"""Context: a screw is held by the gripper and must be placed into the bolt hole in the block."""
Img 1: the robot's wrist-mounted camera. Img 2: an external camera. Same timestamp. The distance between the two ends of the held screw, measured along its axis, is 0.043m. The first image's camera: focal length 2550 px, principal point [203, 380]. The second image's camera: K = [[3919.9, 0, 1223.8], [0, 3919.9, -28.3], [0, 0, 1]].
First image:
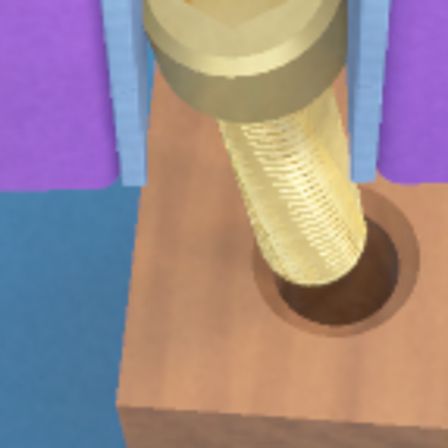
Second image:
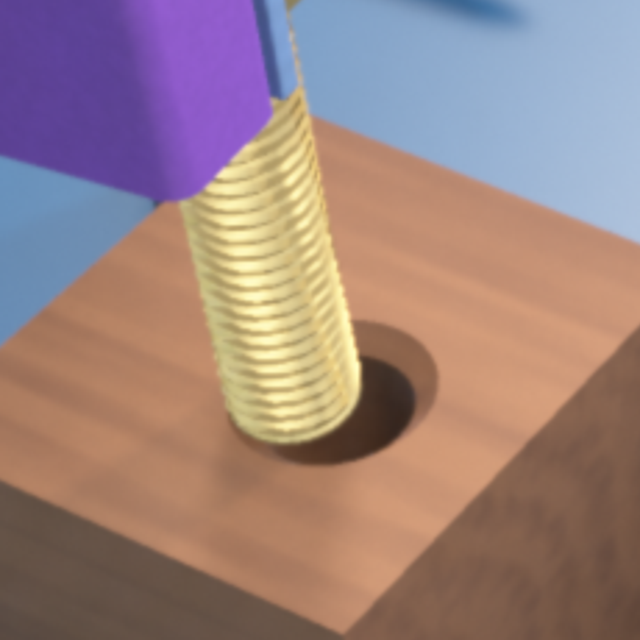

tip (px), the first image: [313, 237]
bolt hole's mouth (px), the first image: [335, 259]
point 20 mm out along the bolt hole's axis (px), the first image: [333, 136]
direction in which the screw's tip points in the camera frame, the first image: [0.14, 0.30, 0.94]
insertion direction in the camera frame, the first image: [0.06, 0.36, 0.93]
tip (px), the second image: [294, 395]
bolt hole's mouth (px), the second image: [332, 391]
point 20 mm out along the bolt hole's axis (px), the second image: [285, 135]
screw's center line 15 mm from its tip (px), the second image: [257, 225]
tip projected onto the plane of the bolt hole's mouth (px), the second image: [295, 402]
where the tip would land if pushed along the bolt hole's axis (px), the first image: [313, 240]
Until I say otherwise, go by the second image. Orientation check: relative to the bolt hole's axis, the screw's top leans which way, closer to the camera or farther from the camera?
closer
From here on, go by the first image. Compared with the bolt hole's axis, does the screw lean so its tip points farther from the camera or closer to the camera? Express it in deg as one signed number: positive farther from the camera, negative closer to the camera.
3
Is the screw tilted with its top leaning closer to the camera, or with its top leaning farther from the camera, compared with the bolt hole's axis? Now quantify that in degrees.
closer, 3 degrees
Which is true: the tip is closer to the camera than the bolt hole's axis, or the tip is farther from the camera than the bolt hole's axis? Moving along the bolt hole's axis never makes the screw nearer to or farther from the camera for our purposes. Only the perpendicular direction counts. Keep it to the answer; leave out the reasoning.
farther
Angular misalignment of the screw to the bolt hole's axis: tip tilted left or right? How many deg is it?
right, 5 degrees
